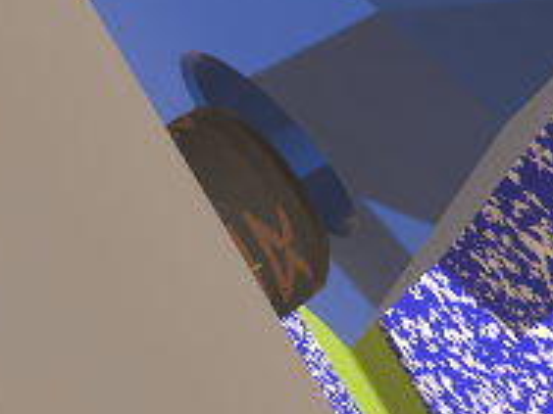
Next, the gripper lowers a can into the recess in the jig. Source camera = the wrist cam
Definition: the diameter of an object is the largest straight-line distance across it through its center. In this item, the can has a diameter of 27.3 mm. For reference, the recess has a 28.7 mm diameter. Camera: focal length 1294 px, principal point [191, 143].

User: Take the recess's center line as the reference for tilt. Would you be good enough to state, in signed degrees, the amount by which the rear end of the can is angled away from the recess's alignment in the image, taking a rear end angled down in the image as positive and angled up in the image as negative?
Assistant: -8°

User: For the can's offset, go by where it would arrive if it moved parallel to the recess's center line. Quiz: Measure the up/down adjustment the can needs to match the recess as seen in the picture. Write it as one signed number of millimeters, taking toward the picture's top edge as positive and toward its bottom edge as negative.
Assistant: +4.3 mm

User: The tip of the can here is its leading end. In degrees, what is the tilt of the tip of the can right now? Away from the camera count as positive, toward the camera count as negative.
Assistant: +3°
